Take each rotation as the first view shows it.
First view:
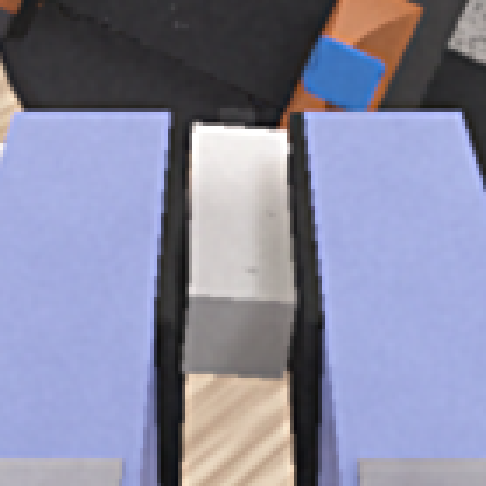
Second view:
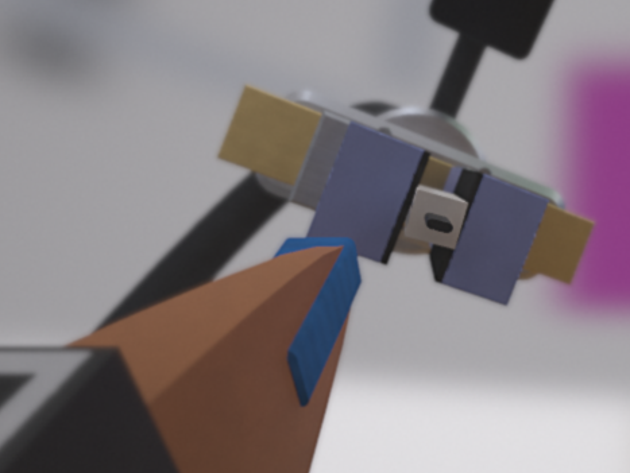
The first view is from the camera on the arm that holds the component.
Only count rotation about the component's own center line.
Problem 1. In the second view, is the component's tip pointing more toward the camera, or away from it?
Toward

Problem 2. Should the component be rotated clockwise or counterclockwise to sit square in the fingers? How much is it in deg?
Counterclockwise, 5°
